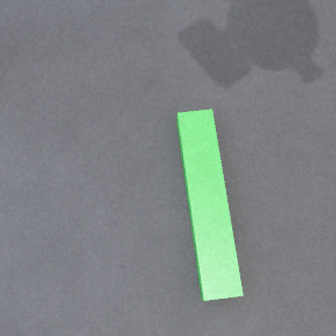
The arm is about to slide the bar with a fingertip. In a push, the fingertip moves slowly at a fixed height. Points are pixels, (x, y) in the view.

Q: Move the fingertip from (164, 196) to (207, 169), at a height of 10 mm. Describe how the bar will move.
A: It slides, and turns clockwise by about 20° (seen from above).
